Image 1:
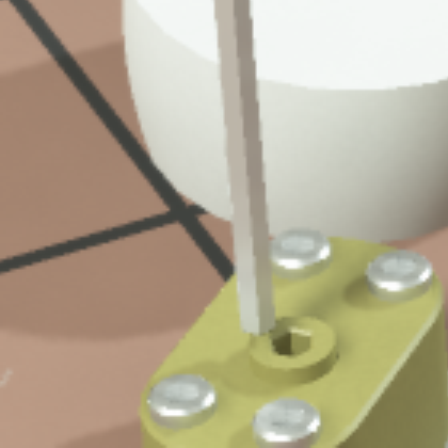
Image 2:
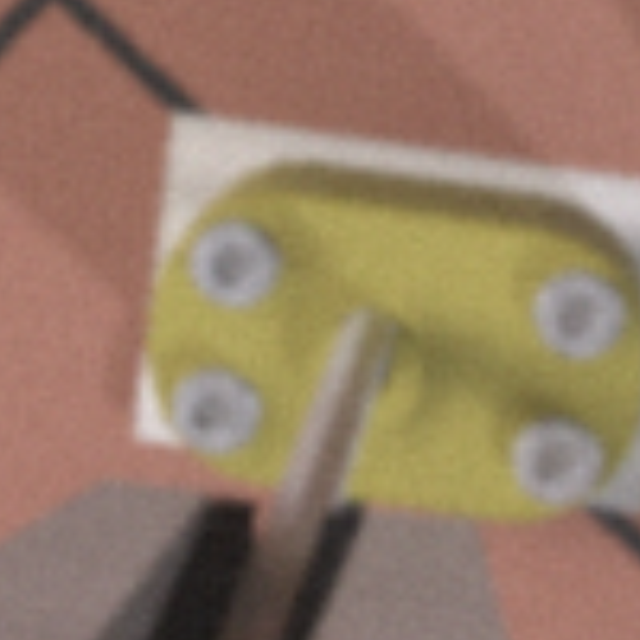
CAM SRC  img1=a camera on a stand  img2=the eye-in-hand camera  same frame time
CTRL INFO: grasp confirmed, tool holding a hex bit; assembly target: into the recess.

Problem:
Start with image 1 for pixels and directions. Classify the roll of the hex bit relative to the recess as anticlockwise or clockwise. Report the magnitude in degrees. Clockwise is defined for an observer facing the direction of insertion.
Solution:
Can't tell exactly from this view: probably between 17.0° clockwise and 12.0° anticlockwise. I'd look again from closer, or from another side.

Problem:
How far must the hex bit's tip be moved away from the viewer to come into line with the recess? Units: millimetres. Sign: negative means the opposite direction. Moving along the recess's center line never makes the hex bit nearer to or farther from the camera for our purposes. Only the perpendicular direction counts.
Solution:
-1.6
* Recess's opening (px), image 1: (291, 342)
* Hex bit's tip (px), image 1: (258, 325)
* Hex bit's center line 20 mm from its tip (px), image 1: (243, 142)
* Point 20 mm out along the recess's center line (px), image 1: (275, 159)
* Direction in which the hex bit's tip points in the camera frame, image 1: [0.05, 0.90, 0.43]
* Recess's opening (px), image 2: (365, 374)
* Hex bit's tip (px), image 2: (369, 331)
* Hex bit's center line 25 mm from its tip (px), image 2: (336, 423)
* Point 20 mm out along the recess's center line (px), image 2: (338, 446)
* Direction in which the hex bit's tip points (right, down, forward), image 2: [0.05, -0.20, 0.98]
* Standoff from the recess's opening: 1.1 mm
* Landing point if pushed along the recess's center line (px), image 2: (370, 328)
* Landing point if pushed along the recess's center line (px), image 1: (259, 335)
